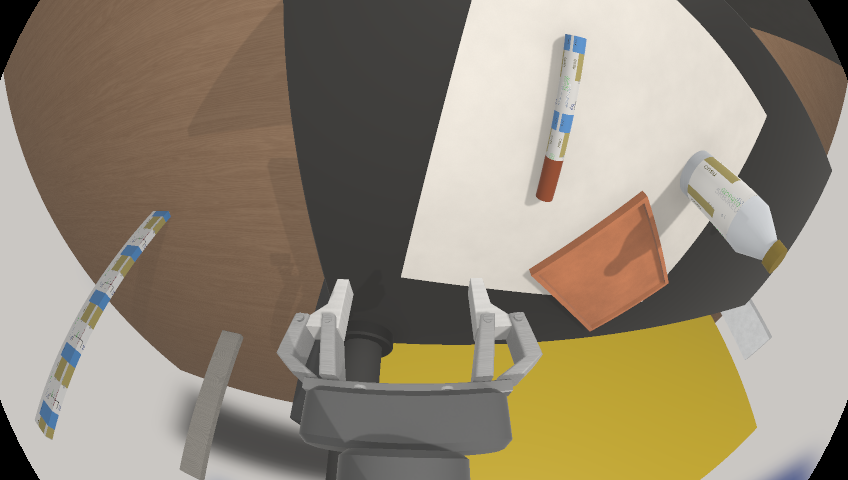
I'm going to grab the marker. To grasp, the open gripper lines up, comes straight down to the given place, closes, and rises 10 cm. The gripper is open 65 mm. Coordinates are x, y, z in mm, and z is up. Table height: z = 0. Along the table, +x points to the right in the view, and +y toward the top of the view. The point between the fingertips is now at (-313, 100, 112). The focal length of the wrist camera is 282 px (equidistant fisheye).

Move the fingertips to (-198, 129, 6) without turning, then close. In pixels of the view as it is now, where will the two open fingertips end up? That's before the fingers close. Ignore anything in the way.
(516, 157) and (584, 162)

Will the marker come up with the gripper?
Yes
